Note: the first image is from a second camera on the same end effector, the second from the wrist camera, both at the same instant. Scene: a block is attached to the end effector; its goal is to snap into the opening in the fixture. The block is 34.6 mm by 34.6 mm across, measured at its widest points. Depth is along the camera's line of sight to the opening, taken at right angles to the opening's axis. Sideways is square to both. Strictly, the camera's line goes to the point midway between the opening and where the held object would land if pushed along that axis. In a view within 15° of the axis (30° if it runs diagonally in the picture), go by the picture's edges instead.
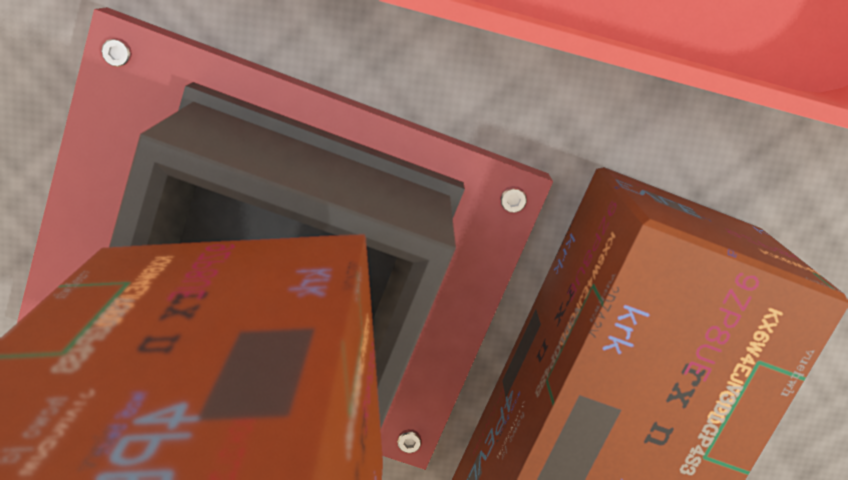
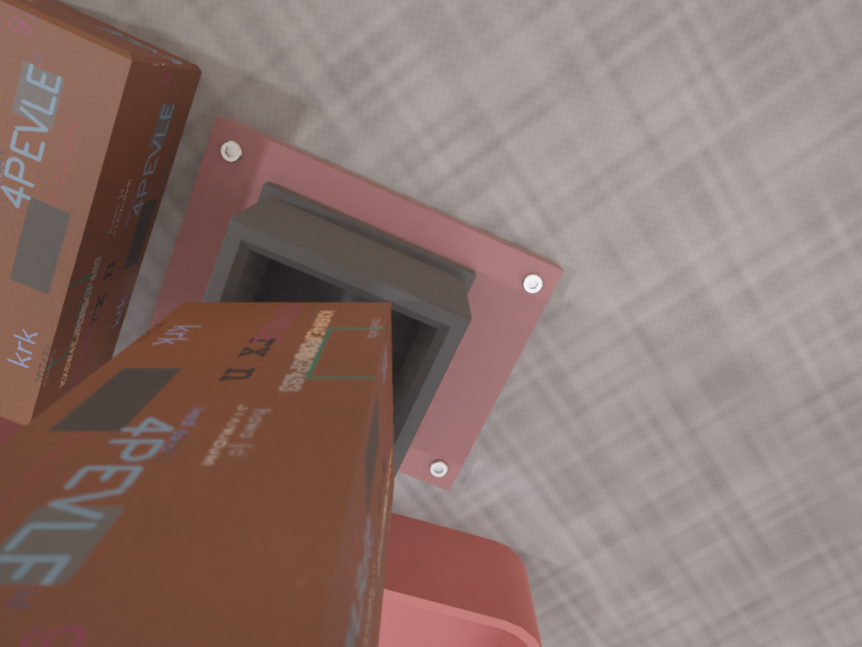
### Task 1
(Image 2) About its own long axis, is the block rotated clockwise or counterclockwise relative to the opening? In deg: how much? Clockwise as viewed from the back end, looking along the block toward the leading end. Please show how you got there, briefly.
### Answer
Across its leading end, its midline runs from (203, 394) to (387, 394)
Matched to the opening, that would run from (207, 359) to (380, 427)
So it's rolled about 24° counterclockwise
=> Counterclockwise, 24°
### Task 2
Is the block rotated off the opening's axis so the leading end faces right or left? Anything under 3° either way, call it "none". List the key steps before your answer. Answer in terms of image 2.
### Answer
Leading end at (295, 394)
50 mm back along its center line: (198, 597)
If it were straight, that would be at (198, 597)
The difference has a component of 0.0 px right
At about 9.79 px/mm, that's 0.0 / 9.79 = 0.0 mm
Its back end leans asin(0.0 / 50) = 0° that way
=> none
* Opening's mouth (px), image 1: (252, 334)
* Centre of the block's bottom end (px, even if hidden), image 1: (250, 357)
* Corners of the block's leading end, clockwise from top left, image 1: (112, 251), (358, 239), (376, 453), (151, 464)
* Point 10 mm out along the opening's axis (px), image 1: (237, 366)
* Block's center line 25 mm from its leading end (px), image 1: (205, 460)
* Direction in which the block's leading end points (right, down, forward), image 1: [0.00, -0.32, 0.95]
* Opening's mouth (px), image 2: (309, 378)
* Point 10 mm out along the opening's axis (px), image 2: (298, 401)
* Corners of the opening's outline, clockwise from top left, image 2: (247, 252), (438, 331), (363, 490), (186, 423)
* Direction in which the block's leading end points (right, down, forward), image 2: [0.00, -0.32, 0.95]
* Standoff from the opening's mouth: 7.2 mm
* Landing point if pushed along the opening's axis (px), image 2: (303, 378)
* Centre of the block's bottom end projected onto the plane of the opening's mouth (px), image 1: (259, 335)
